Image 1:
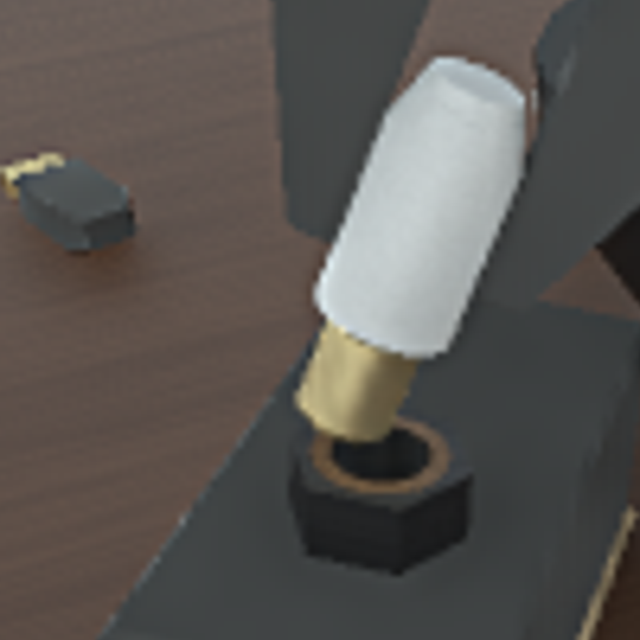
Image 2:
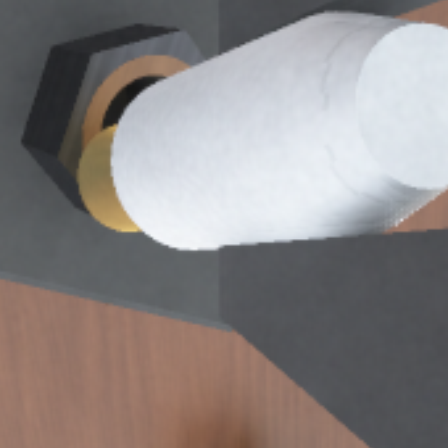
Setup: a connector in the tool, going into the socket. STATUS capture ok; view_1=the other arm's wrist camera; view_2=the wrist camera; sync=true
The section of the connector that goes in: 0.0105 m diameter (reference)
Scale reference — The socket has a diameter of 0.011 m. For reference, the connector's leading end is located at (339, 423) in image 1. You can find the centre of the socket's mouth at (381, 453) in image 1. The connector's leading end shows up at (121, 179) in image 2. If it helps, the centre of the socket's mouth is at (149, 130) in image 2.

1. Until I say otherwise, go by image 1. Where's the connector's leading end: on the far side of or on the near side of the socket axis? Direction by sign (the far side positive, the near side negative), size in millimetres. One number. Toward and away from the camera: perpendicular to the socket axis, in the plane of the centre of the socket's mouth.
4
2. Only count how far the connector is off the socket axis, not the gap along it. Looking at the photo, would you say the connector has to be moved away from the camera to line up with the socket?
No
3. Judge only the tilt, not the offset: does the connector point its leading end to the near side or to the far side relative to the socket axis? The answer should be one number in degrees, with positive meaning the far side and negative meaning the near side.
-4.2
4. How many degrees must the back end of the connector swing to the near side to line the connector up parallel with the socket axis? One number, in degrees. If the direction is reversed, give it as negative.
4.2
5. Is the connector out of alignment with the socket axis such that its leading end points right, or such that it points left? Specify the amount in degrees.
left, 17.7°
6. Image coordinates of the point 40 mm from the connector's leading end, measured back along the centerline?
(473, 96)
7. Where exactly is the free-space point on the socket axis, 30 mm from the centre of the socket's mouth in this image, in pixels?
(391, 205)
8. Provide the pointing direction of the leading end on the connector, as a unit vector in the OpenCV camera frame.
[-0.42, 0.79, 0.44]
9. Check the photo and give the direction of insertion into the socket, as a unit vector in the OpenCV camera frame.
[-0.14, 0.80, 0.59]
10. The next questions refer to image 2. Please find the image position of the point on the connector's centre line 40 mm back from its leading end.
(407, 110)
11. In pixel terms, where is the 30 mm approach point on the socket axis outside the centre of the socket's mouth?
(363, 196)
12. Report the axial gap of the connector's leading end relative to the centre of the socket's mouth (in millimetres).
1 mm
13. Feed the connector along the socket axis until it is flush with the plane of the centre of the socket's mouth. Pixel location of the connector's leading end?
(114, 177)
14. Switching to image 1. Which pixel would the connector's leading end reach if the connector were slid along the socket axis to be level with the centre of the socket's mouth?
(339, 433)
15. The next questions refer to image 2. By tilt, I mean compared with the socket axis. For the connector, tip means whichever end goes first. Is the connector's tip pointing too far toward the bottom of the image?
Yes
